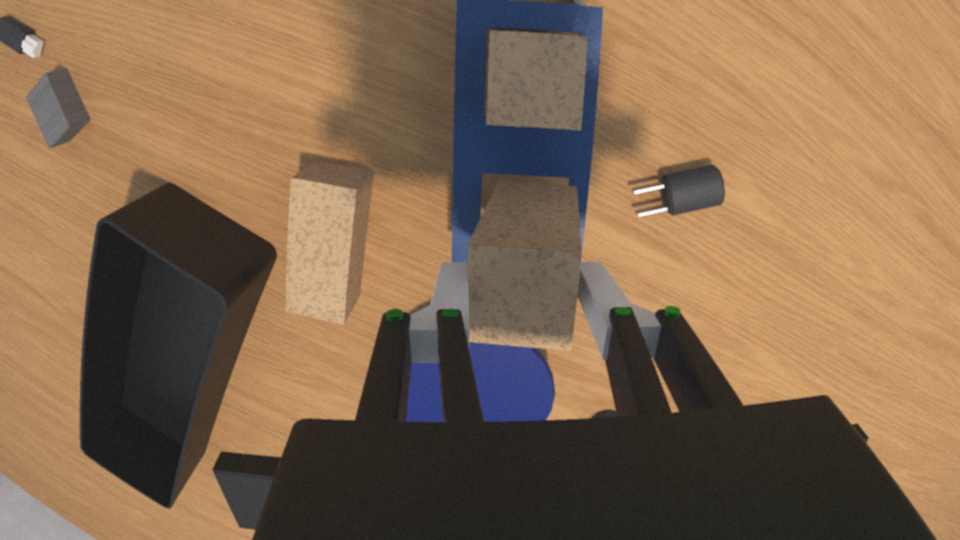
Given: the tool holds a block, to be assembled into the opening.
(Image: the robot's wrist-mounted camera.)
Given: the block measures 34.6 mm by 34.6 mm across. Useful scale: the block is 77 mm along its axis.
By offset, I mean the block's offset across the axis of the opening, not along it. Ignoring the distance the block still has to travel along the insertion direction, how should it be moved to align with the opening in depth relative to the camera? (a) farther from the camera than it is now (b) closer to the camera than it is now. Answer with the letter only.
b

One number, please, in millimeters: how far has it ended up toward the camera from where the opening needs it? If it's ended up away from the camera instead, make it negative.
-1 mm

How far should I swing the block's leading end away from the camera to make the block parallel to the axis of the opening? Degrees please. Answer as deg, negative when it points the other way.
-1

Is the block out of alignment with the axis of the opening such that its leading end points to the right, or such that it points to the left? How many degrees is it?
right, 6°

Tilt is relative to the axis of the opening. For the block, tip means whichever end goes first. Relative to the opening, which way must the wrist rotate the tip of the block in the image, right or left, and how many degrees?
Left, 6 degrees

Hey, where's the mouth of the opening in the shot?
(523, 217)

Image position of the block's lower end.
(535, 220)

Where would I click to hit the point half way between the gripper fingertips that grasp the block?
(522, 276)

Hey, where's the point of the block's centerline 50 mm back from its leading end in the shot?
(527, 265)

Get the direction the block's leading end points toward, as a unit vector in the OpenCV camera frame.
[0.16, -0.41, 0.90]

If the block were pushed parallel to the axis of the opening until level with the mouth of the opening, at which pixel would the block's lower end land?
(535, 217)

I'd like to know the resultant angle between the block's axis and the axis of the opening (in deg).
6°
